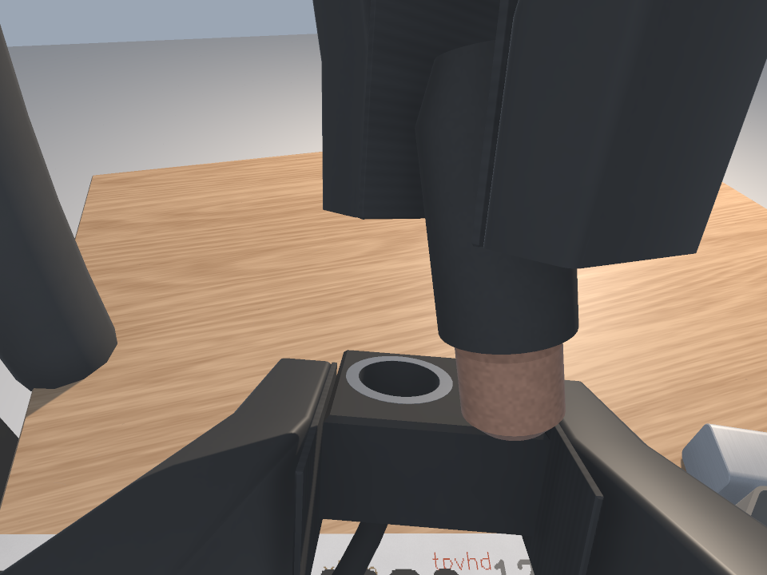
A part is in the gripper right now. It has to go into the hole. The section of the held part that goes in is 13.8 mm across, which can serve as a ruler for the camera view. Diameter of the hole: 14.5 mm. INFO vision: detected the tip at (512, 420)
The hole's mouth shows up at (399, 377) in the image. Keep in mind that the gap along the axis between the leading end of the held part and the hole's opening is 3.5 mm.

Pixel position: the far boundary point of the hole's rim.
(405, 361)

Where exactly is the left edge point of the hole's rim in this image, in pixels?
(359, 371)

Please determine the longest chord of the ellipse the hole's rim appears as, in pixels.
81 px

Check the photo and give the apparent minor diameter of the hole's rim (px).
35 px

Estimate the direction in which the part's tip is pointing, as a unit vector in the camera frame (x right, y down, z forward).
[0.14, 0.95, 0.27]

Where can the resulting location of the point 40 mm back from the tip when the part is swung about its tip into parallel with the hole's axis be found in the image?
(560, 115)

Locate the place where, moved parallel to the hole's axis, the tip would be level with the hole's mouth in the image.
(509, 442)

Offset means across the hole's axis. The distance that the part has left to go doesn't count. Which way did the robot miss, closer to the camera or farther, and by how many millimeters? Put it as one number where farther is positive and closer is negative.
-15 mm

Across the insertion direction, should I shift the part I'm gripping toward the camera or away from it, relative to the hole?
I should shift it away from the camera.

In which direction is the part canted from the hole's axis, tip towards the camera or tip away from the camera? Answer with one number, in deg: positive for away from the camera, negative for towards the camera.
3
